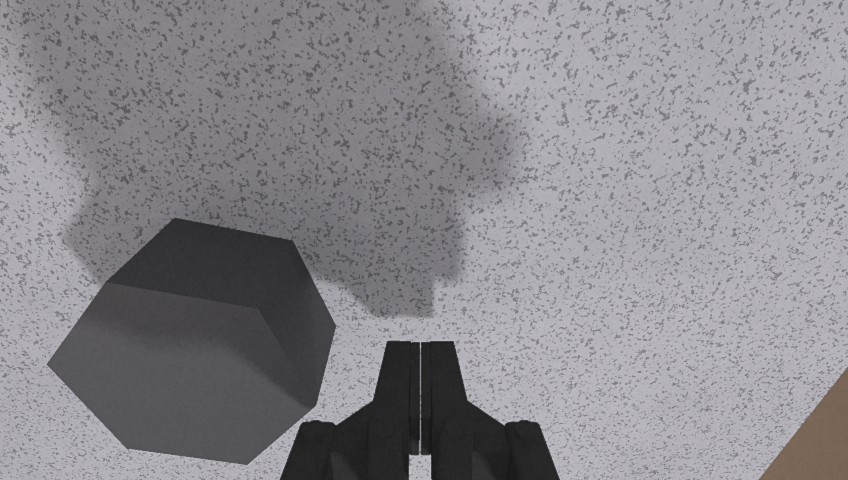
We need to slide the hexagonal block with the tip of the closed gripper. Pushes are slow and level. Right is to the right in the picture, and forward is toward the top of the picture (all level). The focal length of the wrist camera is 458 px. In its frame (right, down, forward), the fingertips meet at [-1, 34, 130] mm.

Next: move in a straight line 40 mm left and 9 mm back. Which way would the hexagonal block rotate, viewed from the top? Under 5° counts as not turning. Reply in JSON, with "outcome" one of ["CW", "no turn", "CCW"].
{"outcome": "CW"}

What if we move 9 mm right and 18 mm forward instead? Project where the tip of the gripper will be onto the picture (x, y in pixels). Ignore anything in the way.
[454, 308]

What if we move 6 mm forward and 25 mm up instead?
[420, 415]
